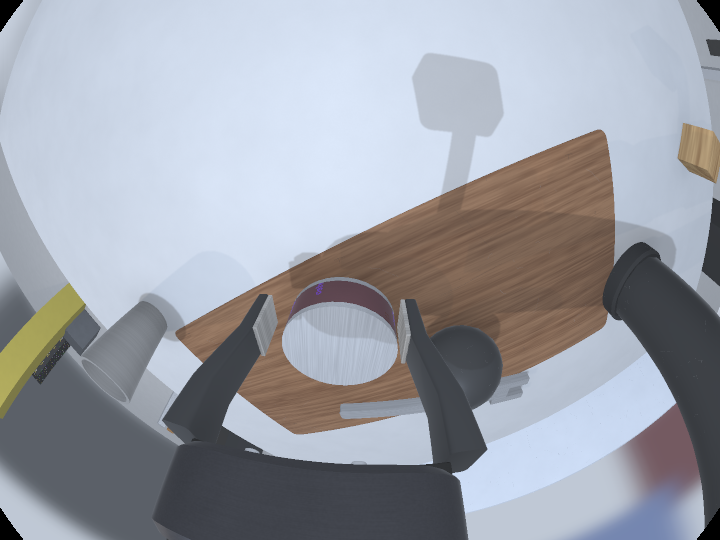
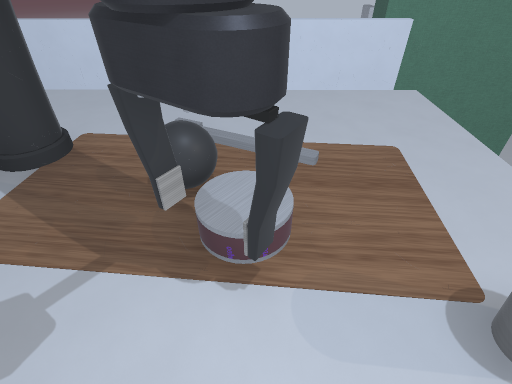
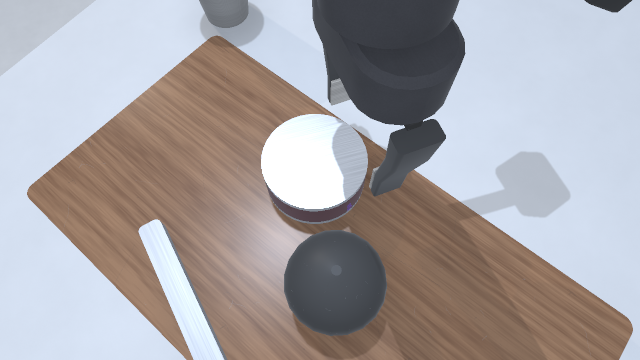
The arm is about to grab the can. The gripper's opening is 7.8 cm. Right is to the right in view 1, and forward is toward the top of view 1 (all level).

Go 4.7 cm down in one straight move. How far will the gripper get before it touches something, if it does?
About 3.9 cm
